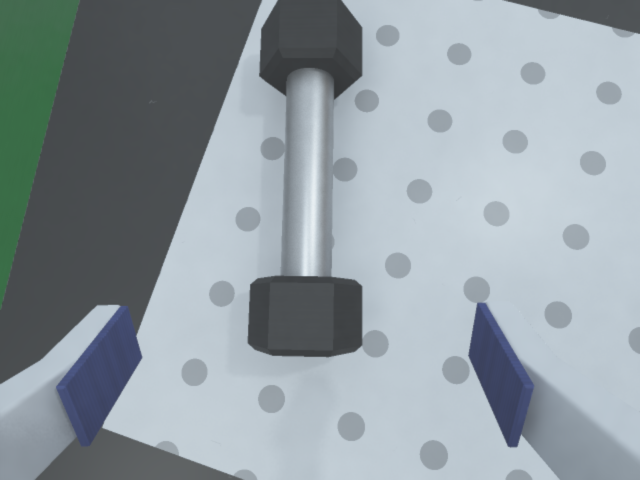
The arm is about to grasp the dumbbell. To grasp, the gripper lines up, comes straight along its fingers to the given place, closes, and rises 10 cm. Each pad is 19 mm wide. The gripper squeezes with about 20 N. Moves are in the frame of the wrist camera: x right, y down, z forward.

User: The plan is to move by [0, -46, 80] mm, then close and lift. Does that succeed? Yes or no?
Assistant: Yes

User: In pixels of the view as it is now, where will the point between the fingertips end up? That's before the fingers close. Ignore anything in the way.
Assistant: [309, 200]

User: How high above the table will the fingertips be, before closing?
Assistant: 20 mm

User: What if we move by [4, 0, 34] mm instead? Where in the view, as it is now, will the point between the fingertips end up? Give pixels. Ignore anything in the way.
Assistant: [317, 310]

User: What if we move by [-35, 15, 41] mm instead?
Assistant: [218, 345]
